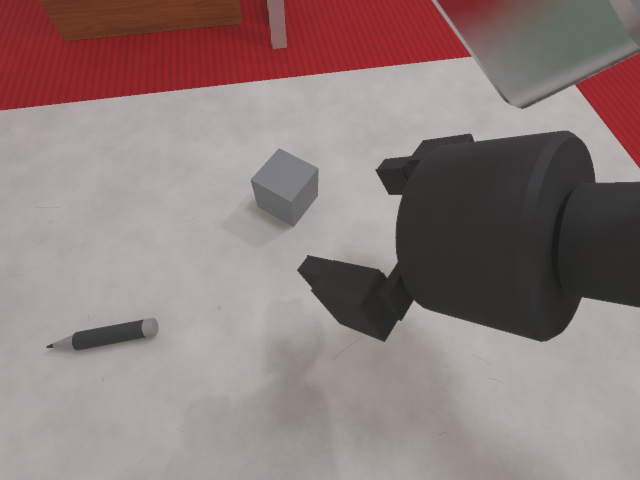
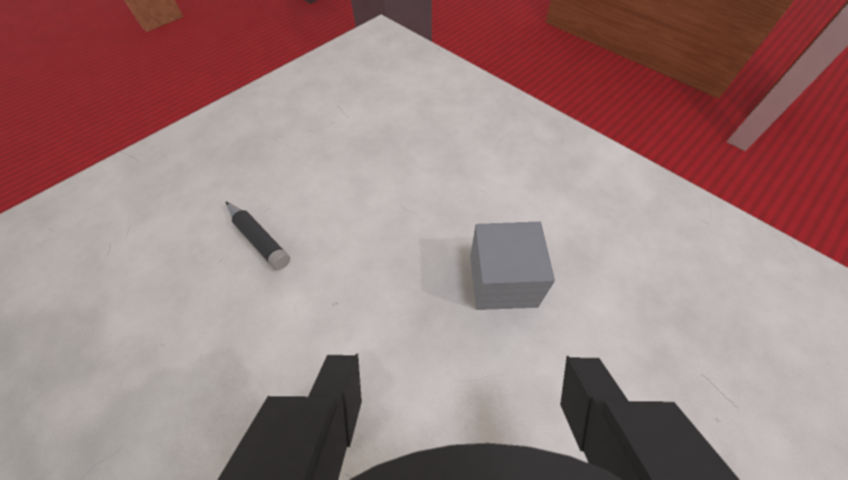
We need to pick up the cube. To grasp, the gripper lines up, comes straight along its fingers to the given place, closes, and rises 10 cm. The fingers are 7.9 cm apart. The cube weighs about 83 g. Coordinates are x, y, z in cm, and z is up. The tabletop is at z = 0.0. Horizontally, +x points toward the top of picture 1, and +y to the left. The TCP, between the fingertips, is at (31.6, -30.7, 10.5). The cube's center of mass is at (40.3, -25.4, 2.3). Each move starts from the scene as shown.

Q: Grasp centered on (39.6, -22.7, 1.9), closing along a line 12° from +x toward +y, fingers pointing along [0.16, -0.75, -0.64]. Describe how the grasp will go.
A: It slips out as the fingers close.

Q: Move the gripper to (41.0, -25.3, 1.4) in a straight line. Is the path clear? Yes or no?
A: Yes

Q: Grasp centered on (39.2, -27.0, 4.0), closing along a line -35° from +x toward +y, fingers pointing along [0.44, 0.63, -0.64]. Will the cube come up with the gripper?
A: Yes.

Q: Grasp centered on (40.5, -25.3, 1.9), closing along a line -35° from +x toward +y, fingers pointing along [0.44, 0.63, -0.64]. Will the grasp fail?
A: No.

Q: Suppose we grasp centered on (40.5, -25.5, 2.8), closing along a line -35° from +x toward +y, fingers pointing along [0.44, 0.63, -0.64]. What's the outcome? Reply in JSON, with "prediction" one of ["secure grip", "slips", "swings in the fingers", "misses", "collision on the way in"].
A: {"prediction": "secure grip"}

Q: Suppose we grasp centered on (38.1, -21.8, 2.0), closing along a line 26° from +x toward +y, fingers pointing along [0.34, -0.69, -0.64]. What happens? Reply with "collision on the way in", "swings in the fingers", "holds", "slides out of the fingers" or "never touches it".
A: never touches it

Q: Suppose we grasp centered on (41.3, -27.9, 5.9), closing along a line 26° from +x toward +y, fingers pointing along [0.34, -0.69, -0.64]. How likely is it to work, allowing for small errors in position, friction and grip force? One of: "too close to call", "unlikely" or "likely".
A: unlikely

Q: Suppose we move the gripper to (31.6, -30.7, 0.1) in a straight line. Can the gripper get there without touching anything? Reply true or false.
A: false

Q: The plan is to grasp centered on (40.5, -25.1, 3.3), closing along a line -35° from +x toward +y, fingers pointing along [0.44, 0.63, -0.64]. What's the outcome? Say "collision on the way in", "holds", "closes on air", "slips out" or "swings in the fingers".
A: holds

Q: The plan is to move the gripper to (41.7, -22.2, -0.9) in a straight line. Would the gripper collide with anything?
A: Yes

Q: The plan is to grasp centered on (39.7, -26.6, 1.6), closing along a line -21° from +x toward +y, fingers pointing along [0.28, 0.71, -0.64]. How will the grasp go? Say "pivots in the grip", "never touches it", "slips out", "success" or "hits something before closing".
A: success

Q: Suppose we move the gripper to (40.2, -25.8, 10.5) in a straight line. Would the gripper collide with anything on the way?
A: No

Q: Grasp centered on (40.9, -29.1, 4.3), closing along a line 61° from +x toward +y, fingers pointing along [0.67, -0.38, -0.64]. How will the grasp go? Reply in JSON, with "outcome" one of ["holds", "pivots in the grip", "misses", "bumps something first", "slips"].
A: {"outcome": "bumps something first"}

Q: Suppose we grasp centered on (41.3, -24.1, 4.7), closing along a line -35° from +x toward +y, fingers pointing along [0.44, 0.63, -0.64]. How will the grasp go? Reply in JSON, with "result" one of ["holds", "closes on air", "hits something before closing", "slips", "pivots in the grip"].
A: {"result": "holds"}
